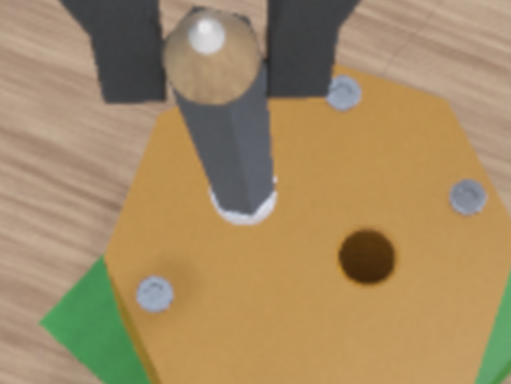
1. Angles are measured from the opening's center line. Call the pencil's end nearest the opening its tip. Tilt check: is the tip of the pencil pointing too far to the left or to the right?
right
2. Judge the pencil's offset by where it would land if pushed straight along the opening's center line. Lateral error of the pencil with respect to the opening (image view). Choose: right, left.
Left
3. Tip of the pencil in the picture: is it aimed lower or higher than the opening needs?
higher
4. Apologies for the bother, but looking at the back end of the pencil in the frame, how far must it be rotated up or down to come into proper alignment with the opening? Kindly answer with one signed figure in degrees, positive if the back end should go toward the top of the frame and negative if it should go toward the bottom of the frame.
+10°
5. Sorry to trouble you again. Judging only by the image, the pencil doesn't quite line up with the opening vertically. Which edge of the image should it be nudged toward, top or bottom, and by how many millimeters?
Top, 2.1 mm
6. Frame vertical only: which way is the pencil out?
Toward the bottom
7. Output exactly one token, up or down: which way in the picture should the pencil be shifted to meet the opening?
up
